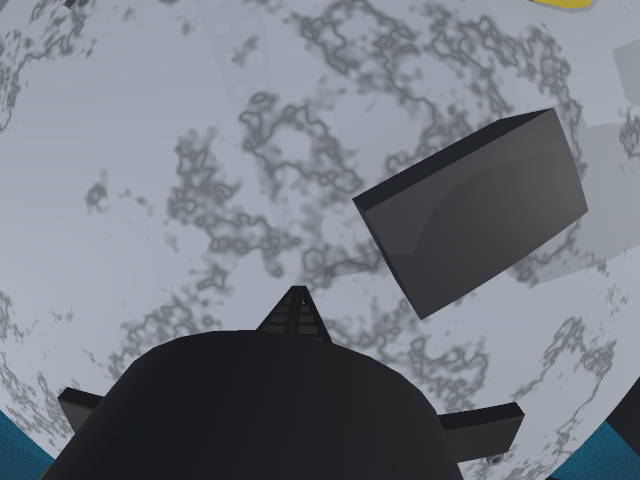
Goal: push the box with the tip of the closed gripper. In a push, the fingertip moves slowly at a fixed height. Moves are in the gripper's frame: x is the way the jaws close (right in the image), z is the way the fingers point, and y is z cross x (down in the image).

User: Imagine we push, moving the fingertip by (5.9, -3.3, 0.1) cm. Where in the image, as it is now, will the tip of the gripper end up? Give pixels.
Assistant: (430, 219)

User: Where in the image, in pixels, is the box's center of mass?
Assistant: (470, 203)

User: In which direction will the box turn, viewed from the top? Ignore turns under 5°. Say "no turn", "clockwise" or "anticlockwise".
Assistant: no turn
